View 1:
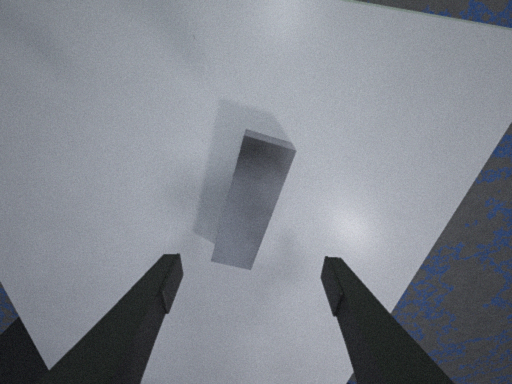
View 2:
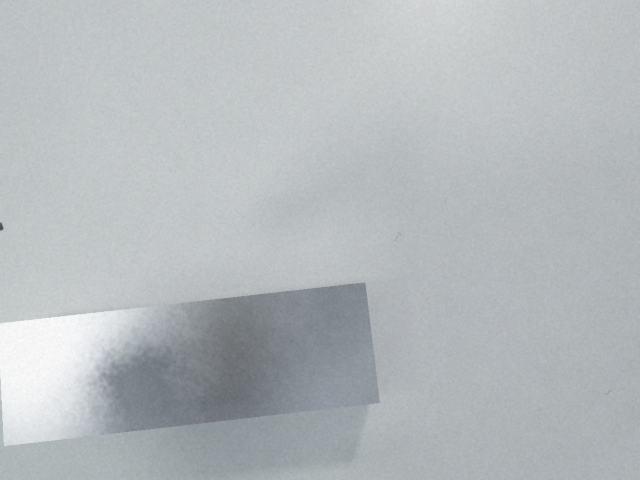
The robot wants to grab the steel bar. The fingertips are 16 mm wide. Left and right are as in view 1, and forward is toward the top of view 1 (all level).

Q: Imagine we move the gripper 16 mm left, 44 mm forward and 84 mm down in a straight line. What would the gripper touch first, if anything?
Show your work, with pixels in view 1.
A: Path of the gripper's tip: [252, 265] to [234, 145]
Height above the table: 103 mm to 19 mm
After 90 mm, a finger hits the steel bar at [284, 146].
Answer: The steel bar
